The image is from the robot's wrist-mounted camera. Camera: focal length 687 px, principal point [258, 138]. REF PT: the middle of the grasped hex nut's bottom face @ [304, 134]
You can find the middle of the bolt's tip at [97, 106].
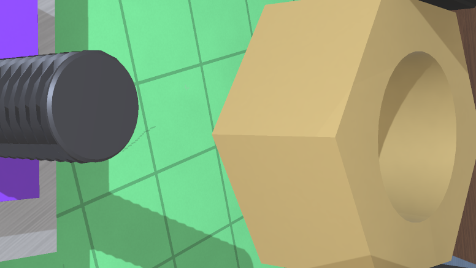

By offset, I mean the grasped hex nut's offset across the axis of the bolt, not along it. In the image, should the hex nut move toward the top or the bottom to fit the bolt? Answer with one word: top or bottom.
top

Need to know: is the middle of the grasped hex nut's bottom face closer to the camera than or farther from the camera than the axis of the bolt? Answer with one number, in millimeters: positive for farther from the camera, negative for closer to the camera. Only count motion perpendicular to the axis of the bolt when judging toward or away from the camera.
+2

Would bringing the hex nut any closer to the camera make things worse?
No
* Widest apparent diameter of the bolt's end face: 106 px
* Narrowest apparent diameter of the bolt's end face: 86 px
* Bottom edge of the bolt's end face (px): [97, 159]
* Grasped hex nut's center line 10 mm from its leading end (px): [369, 135]
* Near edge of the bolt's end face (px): [51, 105]
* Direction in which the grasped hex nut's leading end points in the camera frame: [-0.77, -0.02, 0.64]
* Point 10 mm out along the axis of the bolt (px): [135, 106]
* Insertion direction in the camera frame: [-0.77, -0.02, 0.64]
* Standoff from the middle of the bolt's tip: 42 mm
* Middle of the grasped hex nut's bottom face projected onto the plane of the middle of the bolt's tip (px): [107, 130]
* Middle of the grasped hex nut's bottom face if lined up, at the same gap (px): [296, 103]
